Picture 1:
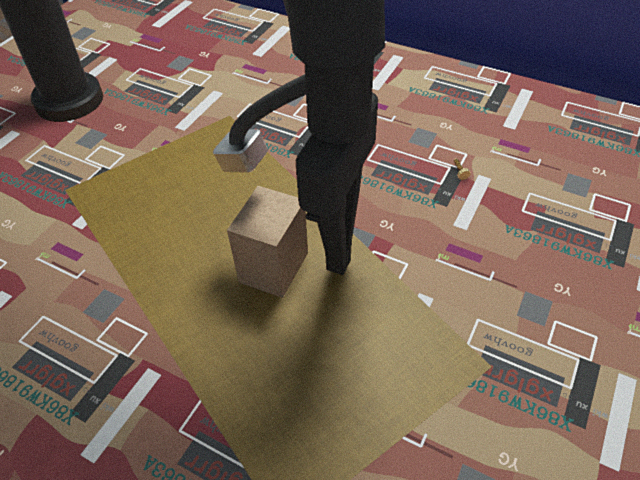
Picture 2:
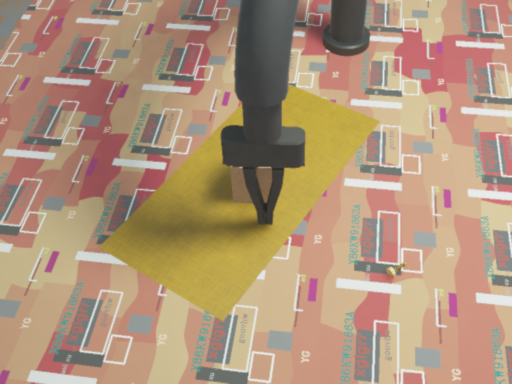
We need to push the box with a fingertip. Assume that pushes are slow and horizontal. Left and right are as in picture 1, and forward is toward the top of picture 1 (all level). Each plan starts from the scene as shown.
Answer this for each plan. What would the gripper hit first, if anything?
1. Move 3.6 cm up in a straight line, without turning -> Nothing
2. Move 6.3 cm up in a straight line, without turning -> Nothing
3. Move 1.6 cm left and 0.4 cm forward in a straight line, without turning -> Nothing
